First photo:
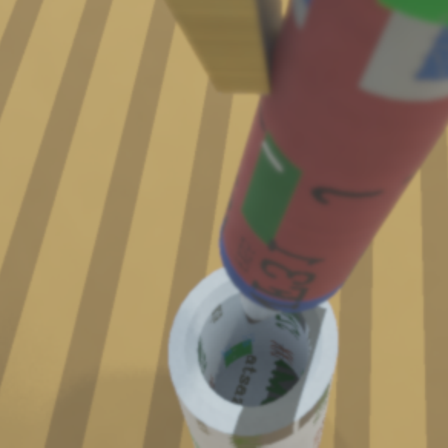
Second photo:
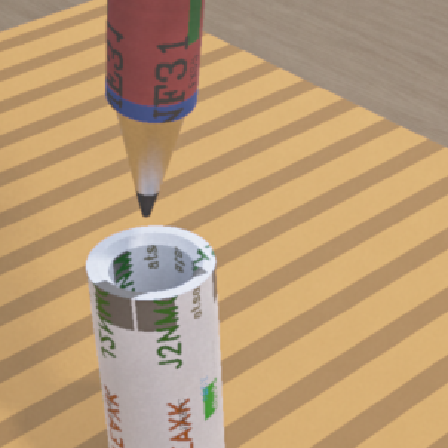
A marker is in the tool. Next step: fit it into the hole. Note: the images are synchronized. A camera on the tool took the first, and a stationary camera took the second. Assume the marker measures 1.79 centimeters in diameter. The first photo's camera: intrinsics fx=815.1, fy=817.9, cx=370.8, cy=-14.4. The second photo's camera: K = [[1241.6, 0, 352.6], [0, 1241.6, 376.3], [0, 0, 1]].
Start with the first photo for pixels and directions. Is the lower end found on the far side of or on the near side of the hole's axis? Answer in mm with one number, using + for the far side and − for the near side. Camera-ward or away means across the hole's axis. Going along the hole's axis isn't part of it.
-0.2
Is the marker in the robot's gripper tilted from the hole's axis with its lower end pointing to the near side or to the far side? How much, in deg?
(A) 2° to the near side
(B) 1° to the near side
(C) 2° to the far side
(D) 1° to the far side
C
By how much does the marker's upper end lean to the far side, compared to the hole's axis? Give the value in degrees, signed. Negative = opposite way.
-2
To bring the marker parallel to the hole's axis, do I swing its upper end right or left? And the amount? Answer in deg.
10° left
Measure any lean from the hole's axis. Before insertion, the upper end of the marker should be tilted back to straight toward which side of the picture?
Left
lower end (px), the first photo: (252, 318)
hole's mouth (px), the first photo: (254, 341)
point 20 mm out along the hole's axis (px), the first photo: (251, 299)
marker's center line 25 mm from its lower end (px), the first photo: (280, 258)
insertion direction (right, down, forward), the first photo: [-0.09, 0.65, 0.76]
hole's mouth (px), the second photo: (151, 261)
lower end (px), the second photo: (146, 215)
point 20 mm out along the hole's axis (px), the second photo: (144, 183)
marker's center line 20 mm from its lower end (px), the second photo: (149, 139)
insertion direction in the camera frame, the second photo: [-0.03, 0.77, 0.64]
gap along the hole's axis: 12.2 mm
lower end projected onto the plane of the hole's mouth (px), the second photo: (150, 261)
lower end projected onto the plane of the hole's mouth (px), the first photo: (253, 342)
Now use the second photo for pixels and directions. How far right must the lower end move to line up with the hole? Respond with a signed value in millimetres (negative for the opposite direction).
0.2
